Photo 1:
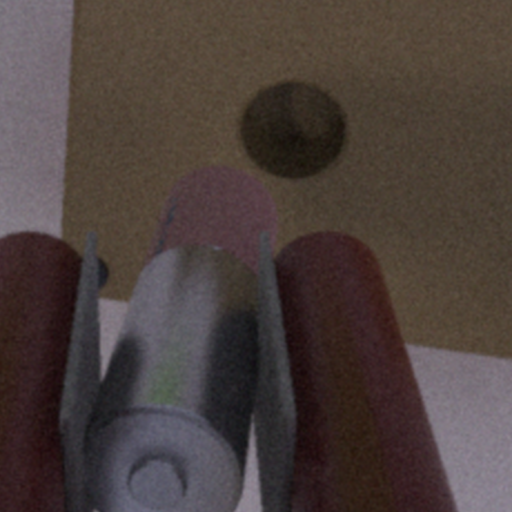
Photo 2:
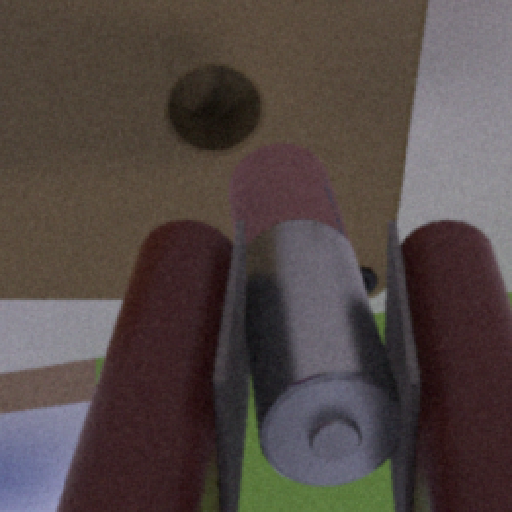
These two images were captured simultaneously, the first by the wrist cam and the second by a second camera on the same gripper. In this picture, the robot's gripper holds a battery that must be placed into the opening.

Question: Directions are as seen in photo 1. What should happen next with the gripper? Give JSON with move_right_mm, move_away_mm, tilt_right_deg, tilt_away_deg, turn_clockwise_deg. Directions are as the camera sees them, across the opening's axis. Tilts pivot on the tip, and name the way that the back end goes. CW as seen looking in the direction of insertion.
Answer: {"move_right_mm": 7.6, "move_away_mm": -1.2, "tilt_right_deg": 0, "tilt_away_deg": 0, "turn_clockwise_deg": 0}
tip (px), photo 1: (220, 217)
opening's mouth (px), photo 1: (292, 133)
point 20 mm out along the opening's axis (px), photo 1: (285, 190)
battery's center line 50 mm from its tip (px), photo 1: (158, 477)
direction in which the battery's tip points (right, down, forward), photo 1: [0.14, -0.39, 0.91]
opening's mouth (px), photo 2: (215, 110)
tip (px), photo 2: (279, 187)
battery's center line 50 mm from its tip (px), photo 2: (333, 433)
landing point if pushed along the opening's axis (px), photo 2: (261, 107)
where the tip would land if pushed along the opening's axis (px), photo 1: (239, 132)

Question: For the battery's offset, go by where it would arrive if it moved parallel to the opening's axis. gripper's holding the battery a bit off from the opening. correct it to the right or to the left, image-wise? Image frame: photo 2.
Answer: to the left

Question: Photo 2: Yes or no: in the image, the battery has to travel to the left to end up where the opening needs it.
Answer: Yes
